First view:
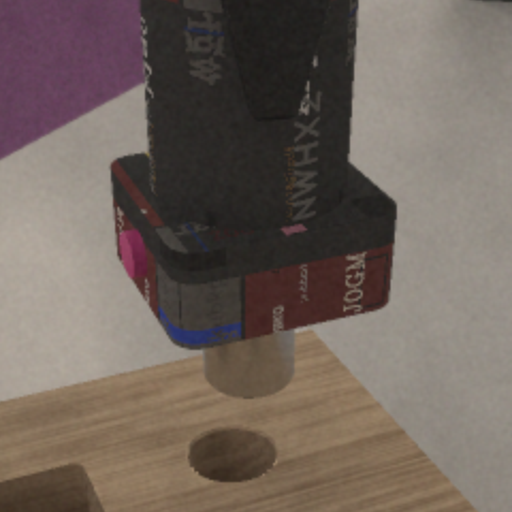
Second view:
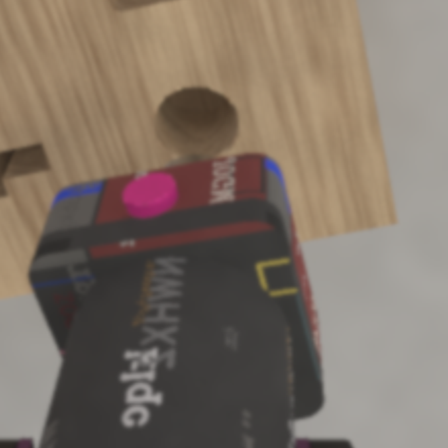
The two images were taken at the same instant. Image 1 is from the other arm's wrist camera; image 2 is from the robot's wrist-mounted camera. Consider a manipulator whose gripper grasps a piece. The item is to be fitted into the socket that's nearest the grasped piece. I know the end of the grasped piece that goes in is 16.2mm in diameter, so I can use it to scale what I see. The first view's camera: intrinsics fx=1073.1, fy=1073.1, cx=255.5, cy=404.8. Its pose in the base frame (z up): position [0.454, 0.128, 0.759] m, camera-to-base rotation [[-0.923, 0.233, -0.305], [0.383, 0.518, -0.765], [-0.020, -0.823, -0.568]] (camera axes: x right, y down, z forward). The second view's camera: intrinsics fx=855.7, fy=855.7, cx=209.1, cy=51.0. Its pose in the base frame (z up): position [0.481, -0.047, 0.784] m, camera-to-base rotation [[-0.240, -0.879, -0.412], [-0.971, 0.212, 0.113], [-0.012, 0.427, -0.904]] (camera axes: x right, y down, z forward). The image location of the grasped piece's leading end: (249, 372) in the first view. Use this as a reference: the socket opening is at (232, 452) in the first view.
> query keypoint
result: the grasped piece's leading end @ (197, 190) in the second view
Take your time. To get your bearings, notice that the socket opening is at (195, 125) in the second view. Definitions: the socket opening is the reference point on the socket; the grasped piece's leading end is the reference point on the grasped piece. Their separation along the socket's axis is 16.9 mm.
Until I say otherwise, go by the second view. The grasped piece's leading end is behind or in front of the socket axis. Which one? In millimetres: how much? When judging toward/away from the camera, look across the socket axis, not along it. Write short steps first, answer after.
The second view: tip at (197, 190), socket at (195, 125)
The first view: tip at (249, 372), socket at (232, 452)
Let g be the gap along the axis, d the offset away from the second view's camera, and s the offset to the right in the second view
s ≈ 0.9 mm
In the second view it looks 11.6 mm out along the axis: 0.5 g + 0.86 d = 11.6
In the first view it looks 14.2 mm out along the axis: 0.8 g + 0.04 d + 0.6 s = 14.2
Solving: g = 16.9 mm, d = 3.7 mm
Final answer: behind, 3.7 mm
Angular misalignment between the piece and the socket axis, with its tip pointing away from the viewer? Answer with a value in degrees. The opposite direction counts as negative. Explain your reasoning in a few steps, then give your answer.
If it were straight, the piece would be seen about 35° from end-on
It's seen about 36° from end-on
Its rear end leans 36 - 35 = 1° away from the viewer, so its tip points toward the viewer
Final answer: -1
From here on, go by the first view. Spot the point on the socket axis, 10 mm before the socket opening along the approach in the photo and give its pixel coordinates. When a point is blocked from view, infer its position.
(230, 409)
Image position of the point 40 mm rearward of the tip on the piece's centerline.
(249, 163)
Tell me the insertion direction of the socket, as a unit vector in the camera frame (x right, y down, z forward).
[0.02, 0.82, 0.57]
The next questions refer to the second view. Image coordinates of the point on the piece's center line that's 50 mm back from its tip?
(171, 419)
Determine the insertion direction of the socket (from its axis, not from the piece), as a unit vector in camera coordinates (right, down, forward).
[0.01, -0.43, 0.90]
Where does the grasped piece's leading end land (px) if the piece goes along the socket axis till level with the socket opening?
(199, 141)
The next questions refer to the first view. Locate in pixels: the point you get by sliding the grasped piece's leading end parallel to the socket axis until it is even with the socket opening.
(251, 448)
